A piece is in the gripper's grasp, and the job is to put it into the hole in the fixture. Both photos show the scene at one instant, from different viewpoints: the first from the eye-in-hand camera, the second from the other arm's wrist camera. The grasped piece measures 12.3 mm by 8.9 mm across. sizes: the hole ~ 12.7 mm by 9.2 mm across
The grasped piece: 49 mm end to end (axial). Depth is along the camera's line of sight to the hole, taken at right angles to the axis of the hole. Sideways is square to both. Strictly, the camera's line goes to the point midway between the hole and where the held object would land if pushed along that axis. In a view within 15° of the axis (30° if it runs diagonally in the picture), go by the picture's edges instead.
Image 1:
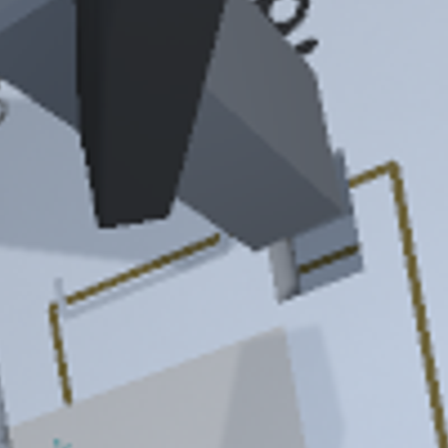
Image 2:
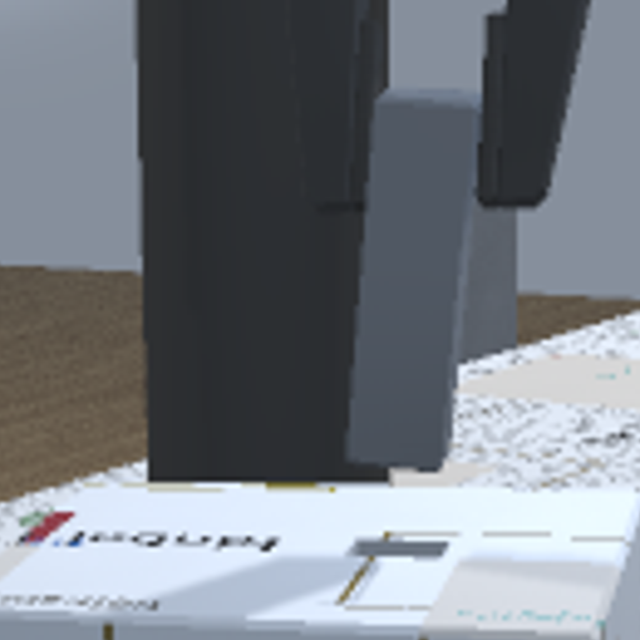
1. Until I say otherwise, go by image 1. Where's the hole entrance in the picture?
[309, 226]

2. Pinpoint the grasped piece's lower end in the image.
[287, 167]

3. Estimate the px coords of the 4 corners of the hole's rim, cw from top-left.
[256, 184], [342, 147], [364, 270], [277, 304]

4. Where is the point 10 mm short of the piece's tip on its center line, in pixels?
[246, 130]

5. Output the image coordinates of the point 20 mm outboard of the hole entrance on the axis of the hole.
[249, 130]

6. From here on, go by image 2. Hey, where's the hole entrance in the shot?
[398, 548]

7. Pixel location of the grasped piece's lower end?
[398, 459]

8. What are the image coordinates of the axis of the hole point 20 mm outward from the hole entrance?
[396, 403]

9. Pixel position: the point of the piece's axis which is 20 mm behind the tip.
[410, 316]

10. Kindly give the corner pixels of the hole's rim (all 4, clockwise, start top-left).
[356, 538], [451, 541], [441, 558], [344, 555]

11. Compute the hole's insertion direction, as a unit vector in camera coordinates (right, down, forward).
[0.07, 0.97, 0.22]

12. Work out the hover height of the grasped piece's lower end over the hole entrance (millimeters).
12.0 mm

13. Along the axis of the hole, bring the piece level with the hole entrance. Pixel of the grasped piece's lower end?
[399, 546]

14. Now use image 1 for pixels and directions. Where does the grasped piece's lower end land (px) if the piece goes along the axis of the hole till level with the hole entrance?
[320, 222]

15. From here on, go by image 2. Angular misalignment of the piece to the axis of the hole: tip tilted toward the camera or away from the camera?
Away

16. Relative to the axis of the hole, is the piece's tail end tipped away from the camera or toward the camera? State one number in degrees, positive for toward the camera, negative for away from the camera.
7

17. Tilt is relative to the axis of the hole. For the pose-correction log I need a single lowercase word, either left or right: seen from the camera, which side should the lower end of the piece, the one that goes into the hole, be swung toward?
right

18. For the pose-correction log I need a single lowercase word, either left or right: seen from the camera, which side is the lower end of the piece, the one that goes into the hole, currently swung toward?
left

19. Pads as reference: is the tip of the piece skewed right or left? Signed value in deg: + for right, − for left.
-6

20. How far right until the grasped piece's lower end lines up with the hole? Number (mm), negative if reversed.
-0.1
